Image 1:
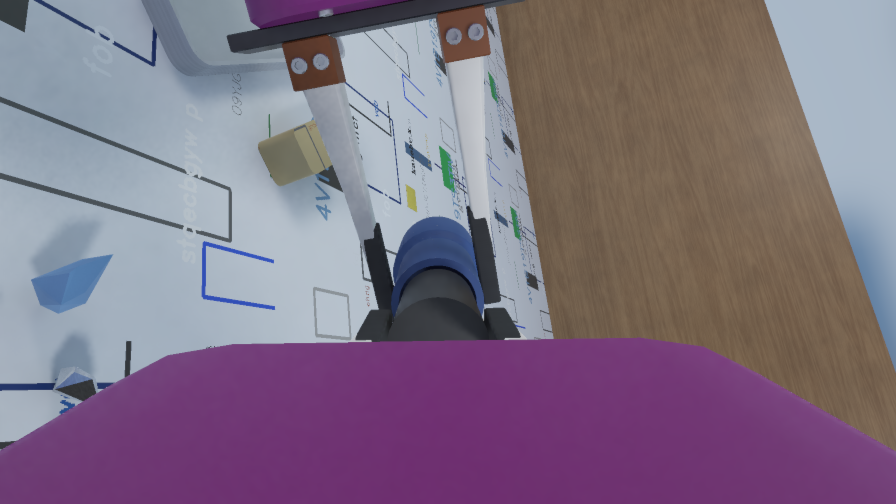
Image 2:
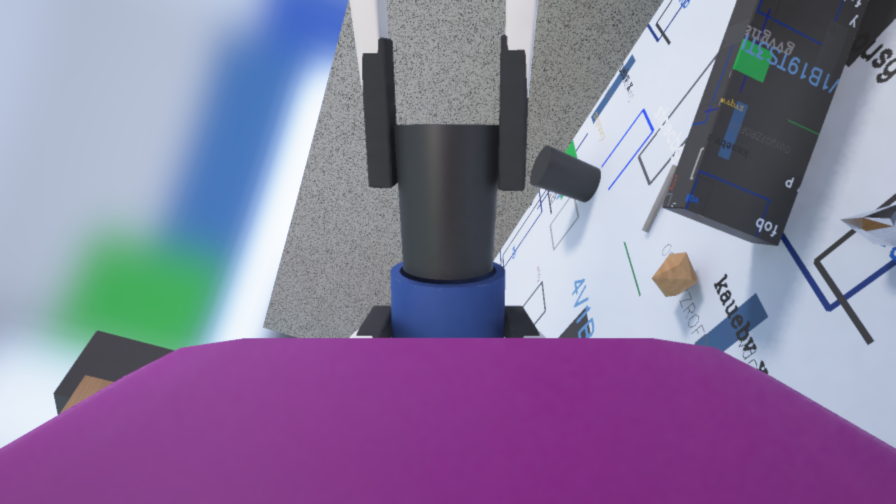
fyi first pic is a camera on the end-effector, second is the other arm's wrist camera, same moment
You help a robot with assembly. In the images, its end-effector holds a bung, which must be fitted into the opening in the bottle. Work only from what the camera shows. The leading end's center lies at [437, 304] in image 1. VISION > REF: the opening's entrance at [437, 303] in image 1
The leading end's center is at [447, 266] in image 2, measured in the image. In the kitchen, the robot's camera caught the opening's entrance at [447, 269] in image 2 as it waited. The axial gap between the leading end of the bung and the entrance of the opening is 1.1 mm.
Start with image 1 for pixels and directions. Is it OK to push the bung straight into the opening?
Yes. It's lined up and straight, so guide it straight in.
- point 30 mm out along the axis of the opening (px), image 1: [438, 328]
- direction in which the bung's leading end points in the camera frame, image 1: [-0.02, -0.20, 0.98]
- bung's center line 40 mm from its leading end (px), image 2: [447, 141]
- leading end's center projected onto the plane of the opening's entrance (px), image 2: [447, 269]
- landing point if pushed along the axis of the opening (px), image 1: [437, 303]
